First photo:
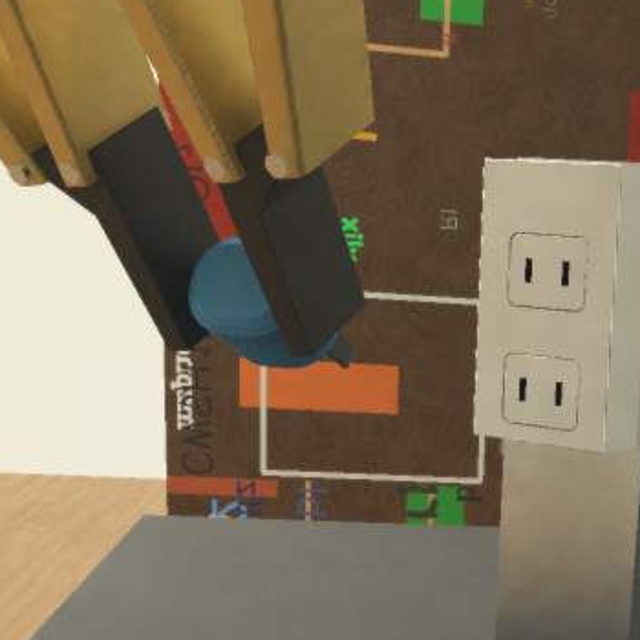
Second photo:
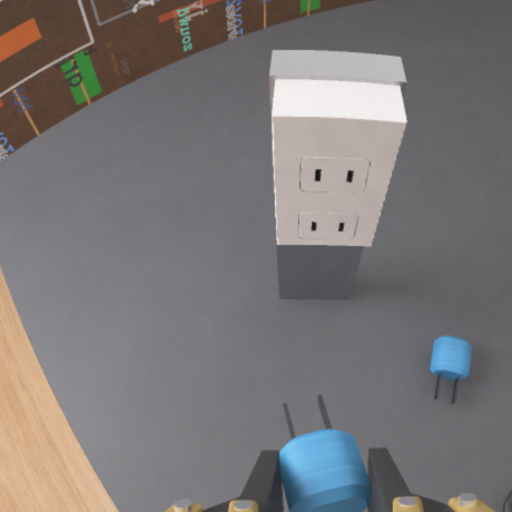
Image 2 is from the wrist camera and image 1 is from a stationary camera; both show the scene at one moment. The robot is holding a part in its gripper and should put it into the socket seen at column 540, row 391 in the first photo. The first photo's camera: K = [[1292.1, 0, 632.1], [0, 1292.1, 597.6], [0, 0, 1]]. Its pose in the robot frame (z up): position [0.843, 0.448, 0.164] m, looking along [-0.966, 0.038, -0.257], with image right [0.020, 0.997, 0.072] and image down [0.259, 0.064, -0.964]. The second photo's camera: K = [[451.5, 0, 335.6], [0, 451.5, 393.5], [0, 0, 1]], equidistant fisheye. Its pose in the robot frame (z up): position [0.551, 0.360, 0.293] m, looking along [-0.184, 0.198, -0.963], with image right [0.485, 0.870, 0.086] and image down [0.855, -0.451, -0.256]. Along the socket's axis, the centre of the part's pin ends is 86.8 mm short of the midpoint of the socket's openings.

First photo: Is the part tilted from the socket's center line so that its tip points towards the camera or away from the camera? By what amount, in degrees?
Away, 17 degrees
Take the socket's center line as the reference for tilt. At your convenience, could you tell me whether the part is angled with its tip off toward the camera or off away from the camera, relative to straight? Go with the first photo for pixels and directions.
Away
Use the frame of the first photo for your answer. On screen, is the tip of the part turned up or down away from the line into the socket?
down
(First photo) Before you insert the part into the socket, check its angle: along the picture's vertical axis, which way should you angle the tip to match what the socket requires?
Up
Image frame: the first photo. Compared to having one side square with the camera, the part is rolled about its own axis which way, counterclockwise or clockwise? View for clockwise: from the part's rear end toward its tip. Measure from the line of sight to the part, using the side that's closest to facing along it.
Counterclockwise
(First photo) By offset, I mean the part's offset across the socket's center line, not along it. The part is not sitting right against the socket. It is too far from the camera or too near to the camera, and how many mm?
Too far from the camera, by 9.2 mm.
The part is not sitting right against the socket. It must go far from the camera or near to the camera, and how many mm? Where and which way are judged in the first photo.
Near to the camera, by 9.2 mm.
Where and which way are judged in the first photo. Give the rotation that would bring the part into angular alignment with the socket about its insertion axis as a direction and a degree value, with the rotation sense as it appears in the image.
clockwise 4 deg
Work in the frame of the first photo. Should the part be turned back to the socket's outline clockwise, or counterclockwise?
clockwise
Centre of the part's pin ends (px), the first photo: (324, 354)
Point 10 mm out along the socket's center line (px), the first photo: (523, 393)
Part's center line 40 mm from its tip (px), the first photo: (248, 288)
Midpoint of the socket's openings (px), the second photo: (327, 226)
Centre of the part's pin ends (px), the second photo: (302, 403)
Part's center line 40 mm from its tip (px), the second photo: (331, 501)
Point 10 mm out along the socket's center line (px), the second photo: (328, 244)
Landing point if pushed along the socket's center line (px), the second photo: (303, 209)
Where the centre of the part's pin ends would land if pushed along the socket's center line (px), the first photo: (509, 344)
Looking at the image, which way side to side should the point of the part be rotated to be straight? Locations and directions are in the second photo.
Right
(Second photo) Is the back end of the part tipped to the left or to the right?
right
